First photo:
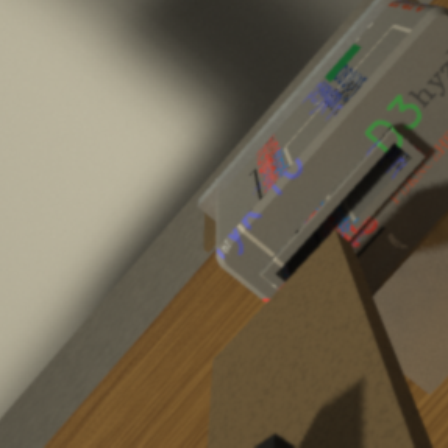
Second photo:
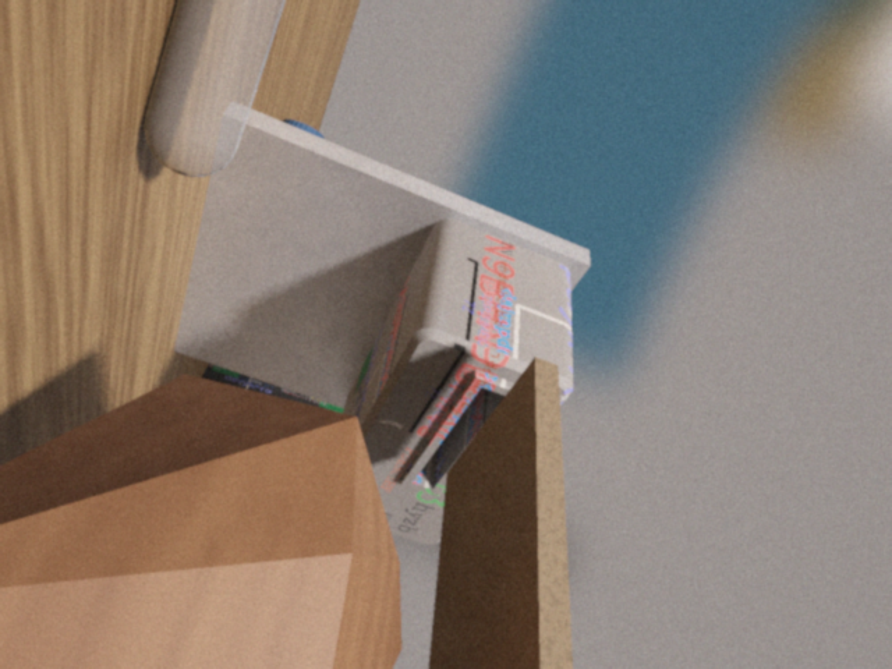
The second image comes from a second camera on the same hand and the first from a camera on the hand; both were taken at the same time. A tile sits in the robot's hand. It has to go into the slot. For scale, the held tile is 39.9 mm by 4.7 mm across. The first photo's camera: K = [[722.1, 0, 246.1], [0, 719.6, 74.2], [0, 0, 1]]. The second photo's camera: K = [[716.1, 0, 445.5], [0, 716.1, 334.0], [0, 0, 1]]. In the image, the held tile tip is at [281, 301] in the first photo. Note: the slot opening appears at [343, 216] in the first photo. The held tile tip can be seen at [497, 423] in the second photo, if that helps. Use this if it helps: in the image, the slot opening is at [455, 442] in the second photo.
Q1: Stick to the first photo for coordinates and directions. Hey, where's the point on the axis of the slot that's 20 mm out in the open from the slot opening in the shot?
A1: [360, 250]

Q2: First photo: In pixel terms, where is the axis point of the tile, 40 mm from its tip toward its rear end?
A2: [295, 416]

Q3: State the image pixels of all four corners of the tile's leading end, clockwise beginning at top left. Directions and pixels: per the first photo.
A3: [335, 229], [351, 242], [228, 371], [212, 359]

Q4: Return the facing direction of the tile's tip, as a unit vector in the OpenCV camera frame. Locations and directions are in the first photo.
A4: [-0.01, -0.16, 0.99]

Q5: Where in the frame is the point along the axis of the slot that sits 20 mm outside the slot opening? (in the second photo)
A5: [445, 521]

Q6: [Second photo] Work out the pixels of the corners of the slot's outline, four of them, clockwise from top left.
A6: [481, 387], [505, 395], [432, 489], [412, 482]

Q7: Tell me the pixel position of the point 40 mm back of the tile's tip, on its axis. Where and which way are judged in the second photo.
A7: [490, 620]

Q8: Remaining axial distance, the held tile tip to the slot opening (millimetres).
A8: 9 mm

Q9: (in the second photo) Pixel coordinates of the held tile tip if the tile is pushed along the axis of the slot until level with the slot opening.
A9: [499, 388]

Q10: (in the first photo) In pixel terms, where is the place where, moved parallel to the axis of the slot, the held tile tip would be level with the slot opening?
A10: [277, 284]

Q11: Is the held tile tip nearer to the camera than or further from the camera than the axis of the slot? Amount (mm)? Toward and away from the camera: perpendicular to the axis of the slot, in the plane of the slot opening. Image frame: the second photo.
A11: Nearer, 20 mm

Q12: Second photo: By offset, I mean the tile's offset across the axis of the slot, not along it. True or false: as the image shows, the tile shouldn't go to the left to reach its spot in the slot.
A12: False

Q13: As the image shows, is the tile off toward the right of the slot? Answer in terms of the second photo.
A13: Yes

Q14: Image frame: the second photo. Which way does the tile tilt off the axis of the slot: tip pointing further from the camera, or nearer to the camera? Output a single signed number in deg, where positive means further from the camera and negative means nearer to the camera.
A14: 1

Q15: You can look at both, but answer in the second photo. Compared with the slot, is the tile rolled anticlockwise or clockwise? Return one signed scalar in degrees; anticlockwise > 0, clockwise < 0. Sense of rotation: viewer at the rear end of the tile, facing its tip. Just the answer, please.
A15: 0

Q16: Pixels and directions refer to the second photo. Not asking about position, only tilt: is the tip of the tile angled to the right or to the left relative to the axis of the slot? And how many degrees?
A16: Left, 1 deg
